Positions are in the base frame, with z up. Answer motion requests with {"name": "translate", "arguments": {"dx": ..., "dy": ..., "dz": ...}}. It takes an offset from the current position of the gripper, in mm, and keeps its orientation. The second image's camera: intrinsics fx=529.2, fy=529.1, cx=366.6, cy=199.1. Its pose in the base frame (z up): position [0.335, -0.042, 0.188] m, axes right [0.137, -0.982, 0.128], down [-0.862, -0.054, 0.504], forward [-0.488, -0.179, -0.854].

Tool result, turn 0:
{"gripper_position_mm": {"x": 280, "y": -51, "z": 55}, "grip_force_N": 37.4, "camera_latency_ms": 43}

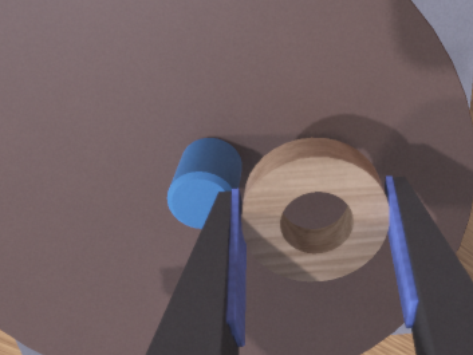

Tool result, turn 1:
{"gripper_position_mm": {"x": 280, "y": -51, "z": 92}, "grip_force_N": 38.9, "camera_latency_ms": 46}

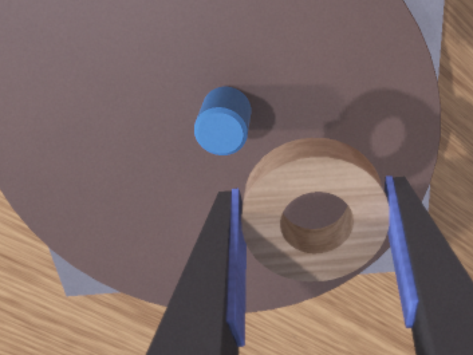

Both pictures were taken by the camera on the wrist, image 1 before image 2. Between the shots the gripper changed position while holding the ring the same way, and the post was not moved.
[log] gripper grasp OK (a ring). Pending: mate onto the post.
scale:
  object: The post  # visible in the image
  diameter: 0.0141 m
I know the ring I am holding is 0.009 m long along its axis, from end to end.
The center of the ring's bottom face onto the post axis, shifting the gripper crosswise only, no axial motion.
{"name": "translate", "arguments": {"dx": -3, "dy": 23, "dz": 0}}

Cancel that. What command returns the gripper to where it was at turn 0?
{"name": "translate", "arguments": {"dx": 0, "dy": 0, "dz": -37}}

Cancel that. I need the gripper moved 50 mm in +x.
{"name": "translate", "arguments": {"dx": 50, "dy": 0, "dz": 0}}
